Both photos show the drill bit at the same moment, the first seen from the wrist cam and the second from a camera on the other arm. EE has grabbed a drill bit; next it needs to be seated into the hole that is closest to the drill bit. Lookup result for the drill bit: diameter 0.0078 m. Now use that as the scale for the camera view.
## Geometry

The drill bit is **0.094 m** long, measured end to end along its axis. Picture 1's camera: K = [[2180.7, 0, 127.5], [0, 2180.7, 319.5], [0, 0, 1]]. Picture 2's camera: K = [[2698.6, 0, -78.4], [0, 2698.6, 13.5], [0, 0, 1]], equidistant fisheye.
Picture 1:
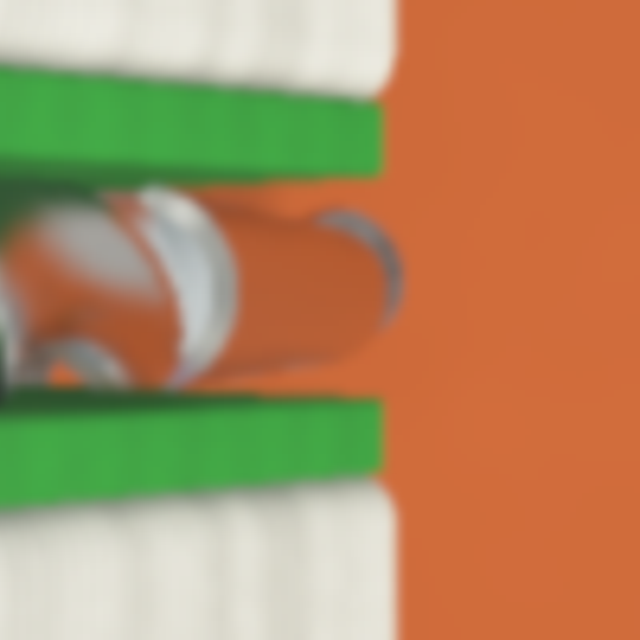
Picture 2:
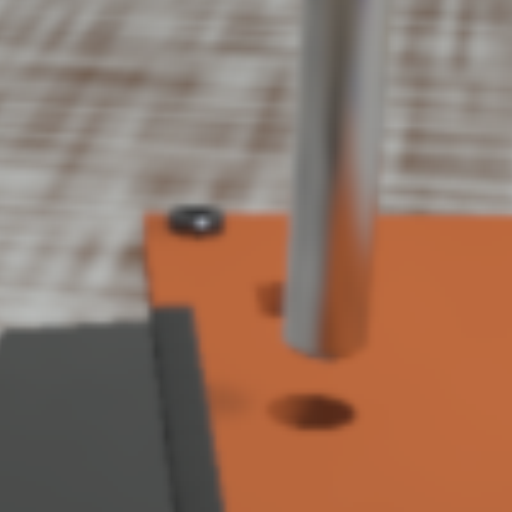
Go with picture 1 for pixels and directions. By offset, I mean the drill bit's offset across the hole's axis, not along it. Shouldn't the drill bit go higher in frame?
Yes
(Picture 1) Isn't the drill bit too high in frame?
No
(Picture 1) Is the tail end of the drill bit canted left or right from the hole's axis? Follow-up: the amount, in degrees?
0.7° right
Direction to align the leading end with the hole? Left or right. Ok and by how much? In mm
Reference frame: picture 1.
0 mm
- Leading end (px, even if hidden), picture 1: (320, 295)
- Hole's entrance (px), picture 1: (332, 279)
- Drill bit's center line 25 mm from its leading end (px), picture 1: (227, 293)
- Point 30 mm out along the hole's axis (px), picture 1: (218, 274)
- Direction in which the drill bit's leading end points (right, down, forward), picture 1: [0.25, -0.01, 0.97]
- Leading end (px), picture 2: (324, 347)
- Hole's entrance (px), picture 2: (311, 411)
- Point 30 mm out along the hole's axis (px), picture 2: (328, 95)
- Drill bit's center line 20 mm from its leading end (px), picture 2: (338, 134)
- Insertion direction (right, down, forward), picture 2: [0.00, 0.96, 0.26]
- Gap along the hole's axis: 7 mm
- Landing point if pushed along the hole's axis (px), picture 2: (320, 414)
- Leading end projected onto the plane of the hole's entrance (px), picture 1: (340, 295)
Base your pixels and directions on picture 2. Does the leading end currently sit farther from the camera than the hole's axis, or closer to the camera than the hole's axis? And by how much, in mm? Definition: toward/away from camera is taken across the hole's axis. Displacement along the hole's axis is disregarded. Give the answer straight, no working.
1 mm closer
